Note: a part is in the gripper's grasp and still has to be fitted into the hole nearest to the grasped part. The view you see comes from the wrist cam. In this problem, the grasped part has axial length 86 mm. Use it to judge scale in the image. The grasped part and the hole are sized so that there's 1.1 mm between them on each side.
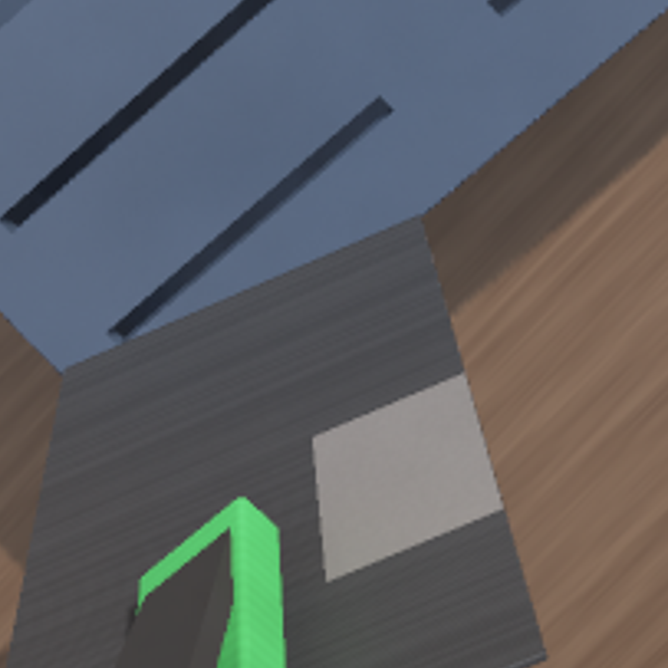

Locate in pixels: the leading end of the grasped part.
[241, 294]
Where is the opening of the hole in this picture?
[247, 223]
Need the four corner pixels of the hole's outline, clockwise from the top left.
[105, 332], [379, 95], [393, 110], [119, 347]
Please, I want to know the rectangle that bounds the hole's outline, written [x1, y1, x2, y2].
[105, 95, 393, 347]
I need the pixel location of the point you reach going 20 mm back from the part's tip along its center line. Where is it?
[242, 369]
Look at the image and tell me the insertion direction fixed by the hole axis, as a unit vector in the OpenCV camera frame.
[0.04, -0.18, 0.98]
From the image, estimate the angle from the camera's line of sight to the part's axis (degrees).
28
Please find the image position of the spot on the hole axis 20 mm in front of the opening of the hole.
[235, 269]
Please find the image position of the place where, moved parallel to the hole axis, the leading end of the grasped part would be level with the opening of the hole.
[252, 245]
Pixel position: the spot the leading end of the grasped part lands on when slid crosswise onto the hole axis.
[235, 270]
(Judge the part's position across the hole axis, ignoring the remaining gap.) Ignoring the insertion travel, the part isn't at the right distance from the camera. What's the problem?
It's too far from the camera.
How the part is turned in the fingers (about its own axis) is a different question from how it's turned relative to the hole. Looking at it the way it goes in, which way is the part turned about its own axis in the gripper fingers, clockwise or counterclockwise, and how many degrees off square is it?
18° clockwise
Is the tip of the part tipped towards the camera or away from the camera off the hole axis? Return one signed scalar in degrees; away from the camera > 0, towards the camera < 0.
-6
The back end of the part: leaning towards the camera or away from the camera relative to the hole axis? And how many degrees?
6° away
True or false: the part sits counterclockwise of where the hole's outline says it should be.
False.
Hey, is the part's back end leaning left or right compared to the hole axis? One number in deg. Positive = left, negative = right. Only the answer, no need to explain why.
-7
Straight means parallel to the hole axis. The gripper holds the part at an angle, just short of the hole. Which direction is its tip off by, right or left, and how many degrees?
Left, 7 degrees
